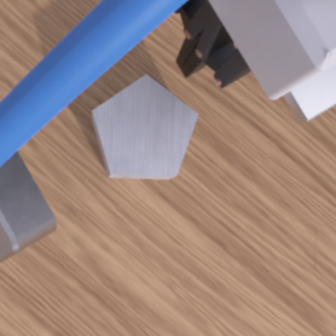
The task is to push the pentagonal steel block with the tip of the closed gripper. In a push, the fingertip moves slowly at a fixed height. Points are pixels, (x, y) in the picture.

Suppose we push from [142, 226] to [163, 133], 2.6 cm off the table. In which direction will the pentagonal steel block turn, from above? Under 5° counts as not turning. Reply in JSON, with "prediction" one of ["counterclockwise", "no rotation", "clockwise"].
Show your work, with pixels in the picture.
In the picture, it goes mostly up.
The center of mass is at [141, 134]. Projected to the push's height, it's at [144, 130].
The push's line passes right of the center of mass.
Pushing up, right of the center of mass, turns it counterclockwise.
Answer: {"prediction": "counterclockwise"}
